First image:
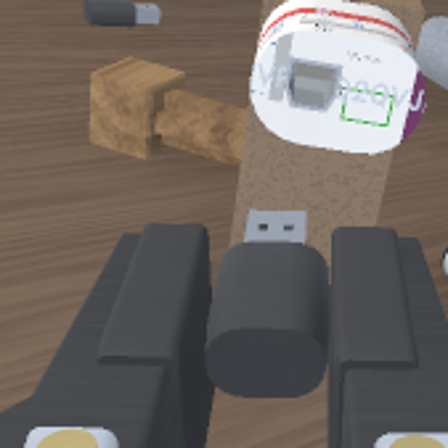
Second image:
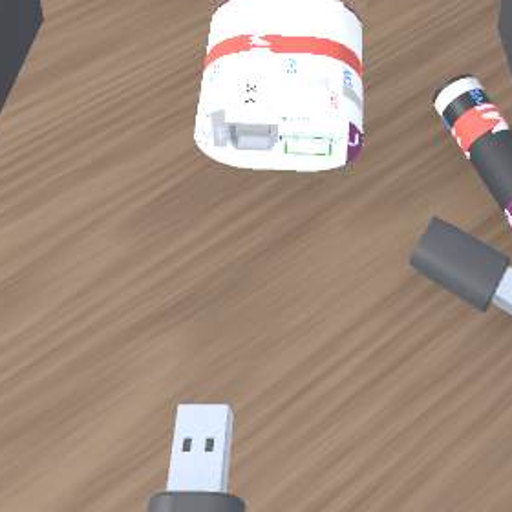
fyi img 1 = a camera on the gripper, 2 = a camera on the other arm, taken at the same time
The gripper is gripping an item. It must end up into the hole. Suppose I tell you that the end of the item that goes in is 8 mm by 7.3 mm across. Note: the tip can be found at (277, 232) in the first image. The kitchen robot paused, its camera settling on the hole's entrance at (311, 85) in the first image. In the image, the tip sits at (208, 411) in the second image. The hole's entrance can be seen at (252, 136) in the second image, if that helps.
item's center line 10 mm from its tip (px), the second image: (200, 483)

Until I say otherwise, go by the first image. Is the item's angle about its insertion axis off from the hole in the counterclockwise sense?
Yes.

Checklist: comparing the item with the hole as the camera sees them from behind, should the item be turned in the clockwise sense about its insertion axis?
Yes
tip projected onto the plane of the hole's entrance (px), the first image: (287, 122)
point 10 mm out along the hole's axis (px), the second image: (247, 183)

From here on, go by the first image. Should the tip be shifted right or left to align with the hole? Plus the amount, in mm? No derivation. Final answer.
4.1 mm right

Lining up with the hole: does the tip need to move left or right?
right
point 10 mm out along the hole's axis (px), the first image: (311, 103)

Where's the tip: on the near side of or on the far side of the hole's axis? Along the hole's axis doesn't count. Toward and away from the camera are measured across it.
far side
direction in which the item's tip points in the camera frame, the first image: [0.01, -0.53, 0.85]
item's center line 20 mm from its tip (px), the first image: (271, 305)
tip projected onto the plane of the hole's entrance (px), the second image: (236, 157)

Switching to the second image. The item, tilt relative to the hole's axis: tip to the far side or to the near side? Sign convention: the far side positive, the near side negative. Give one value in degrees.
0

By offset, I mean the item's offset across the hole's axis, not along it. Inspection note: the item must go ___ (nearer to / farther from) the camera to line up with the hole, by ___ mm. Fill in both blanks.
Nearer to, 8.1 mm

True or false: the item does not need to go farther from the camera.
True
